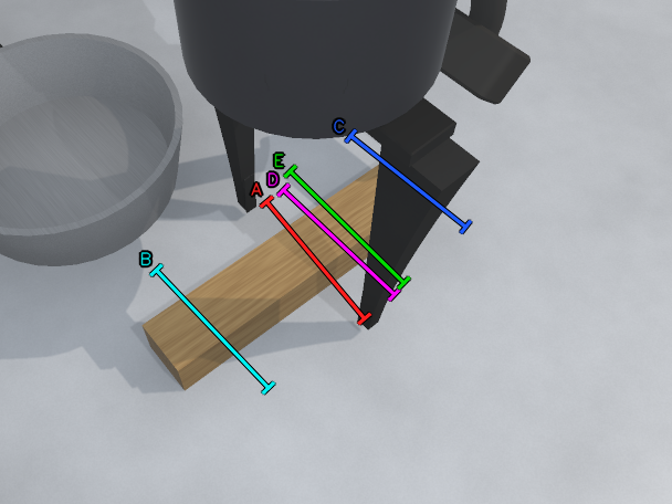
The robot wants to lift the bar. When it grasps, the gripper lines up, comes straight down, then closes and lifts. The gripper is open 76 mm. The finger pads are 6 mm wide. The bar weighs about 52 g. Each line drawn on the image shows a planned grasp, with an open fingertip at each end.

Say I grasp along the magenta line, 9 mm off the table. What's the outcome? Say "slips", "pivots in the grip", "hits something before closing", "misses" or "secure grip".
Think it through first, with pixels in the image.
Open fingertips: (283, 190) and (394, 294)
Way in: clear.
The fingers overlap it by 13 mm from their tips.
Width at the pads: 26 mm
Once gripped, the pads press on it head-on.
Weight: about 52 g
Center of mass: (302, 260), 20 mm horizontally from the middle of where it's gripped
The pads can hold that.
Answer: secure grip
